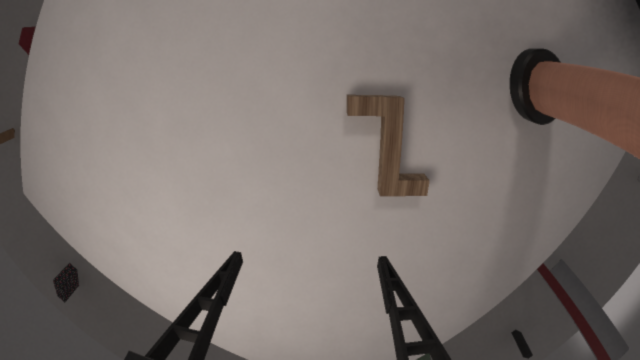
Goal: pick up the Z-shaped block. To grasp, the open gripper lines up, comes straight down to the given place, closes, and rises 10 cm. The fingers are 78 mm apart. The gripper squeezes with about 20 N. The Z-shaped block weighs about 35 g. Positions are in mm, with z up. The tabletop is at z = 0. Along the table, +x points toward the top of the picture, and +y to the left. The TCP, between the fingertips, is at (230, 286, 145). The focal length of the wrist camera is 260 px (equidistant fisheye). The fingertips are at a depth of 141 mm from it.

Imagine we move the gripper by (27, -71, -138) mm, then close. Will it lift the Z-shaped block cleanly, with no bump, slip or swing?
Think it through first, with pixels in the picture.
Open fingertips: (351, 145) and (425, 147)
Their height above the table: 8 mm
Way in: clear.
The fingers overlap it by 11 mm from their tips.
Width at the pads: 17 mm
Once gripped, the pads press on it head-on.
Weight: about 35 g
Center of mass: (390, 147), 1 mm horizontally from the middle of where it's gripped
The pads can hold that.
Answer: Yes

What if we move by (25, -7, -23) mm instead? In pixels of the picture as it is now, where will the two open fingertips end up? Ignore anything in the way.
(257, 200) and (387, 203)

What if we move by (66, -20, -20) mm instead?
(272, 135) and (420, 138)

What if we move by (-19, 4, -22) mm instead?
(250, 255) and (364, 259)
